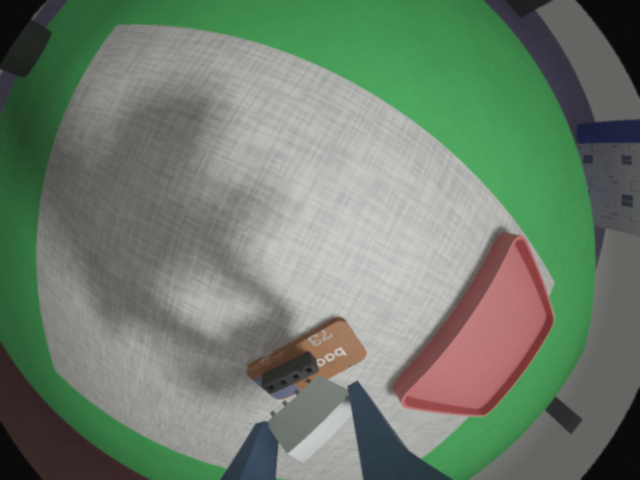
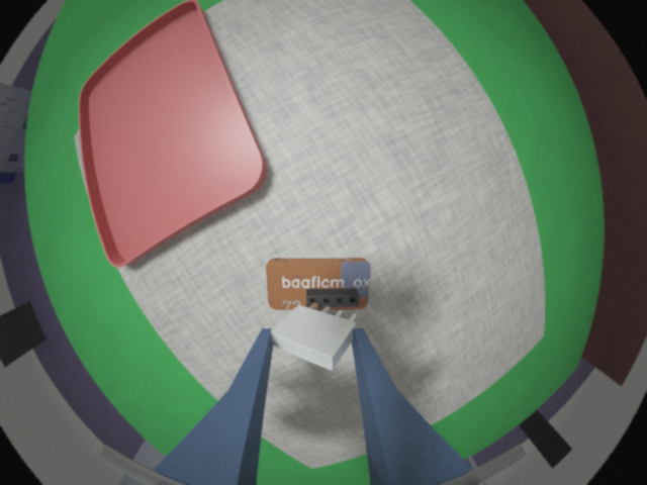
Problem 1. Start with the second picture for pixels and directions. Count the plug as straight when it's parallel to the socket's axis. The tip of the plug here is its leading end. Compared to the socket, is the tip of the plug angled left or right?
Right.
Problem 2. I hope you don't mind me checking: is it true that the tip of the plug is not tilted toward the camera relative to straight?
No
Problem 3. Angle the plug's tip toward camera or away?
away
